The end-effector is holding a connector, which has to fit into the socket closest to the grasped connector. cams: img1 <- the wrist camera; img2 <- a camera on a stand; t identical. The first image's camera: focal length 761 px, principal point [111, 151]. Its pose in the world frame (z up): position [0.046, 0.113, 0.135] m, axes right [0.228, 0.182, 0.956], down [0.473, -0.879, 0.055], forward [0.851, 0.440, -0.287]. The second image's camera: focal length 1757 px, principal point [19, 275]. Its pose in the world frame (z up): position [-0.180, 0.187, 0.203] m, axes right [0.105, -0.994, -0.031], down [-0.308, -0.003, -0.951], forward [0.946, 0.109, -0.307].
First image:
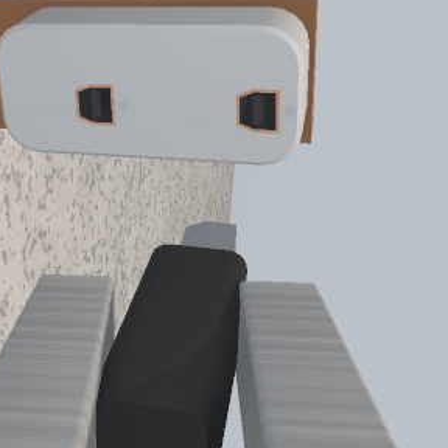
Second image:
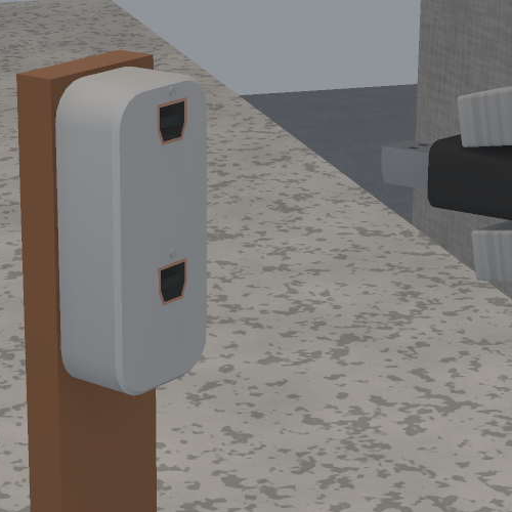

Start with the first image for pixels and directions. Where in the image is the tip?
[211, 244]
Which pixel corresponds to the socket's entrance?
[257, 111]
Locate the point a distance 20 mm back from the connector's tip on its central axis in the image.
[188, 320]
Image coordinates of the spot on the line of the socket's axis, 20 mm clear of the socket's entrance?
[245, 149]
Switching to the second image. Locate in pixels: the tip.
[392, 161]
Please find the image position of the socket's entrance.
[172, 121]
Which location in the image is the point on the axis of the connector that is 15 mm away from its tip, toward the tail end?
[460, 171]
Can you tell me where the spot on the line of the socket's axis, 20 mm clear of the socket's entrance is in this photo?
[248, 135]
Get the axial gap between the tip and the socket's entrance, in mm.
53.5
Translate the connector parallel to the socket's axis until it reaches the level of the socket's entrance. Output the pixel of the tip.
[175, 123]
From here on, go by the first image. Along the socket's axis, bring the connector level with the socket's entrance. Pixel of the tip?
[254, 115]
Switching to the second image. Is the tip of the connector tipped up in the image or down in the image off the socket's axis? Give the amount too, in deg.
1° down
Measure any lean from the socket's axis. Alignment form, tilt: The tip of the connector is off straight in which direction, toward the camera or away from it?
The tip is off straight by 3° away from the camera.
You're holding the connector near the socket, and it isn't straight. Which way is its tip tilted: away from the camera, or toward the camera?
away
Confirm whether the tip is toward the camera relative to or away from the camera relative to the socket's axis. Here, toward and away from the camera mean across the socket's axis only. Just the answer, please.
away
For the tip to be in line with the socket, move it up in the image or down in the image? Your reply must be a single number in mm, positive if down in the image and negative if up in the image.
-0.3
